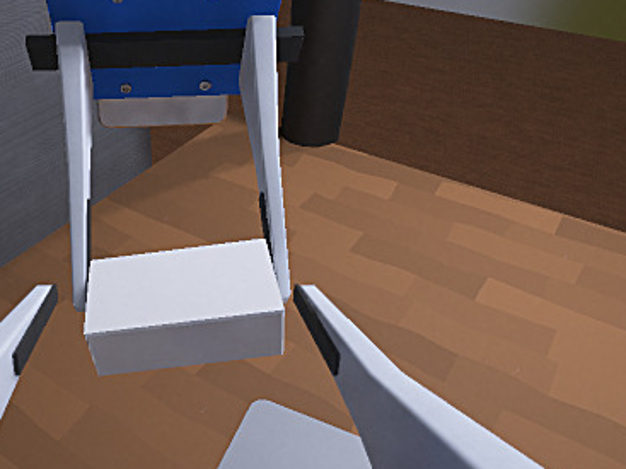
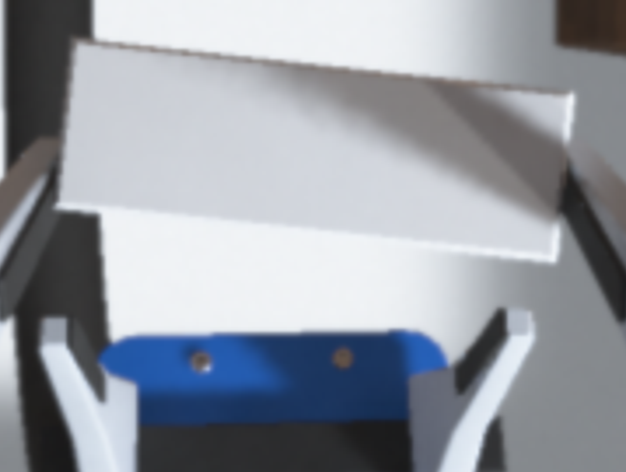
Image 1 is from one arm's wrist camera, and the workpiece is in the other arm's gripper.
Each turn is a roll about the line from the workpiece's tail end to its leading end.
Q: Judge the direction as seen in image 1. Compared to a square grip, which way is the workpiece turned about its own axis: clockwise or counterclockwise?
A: Counterclockwise
